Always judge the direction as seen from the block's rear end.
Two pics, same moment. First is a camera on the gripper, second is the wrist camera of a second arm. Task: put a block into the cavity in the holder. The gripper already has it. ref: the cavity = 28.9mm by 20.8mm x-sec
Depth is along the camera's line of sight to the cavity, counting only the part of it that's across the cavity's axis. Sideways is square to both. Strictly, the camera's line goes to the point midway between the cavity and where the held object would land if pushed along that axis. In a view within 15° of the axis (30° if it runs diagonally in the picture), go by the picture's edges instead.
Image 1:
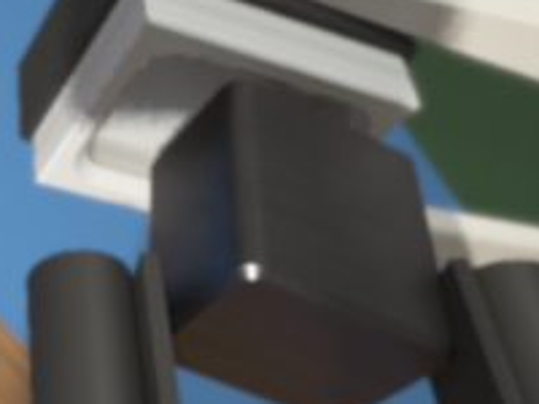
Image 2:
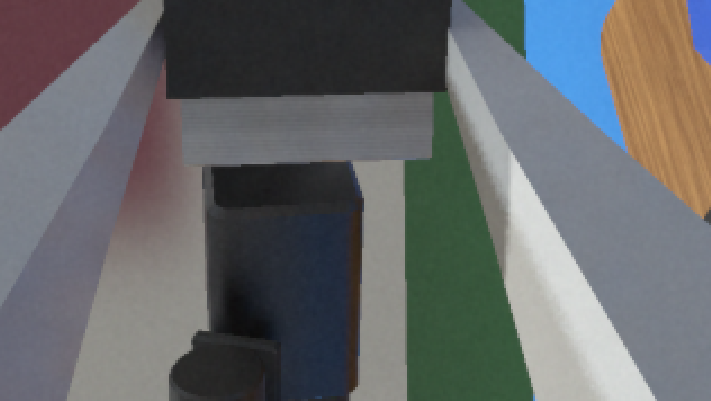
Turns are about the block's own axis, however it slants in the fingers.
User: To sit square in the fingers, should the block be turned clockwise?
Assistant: No
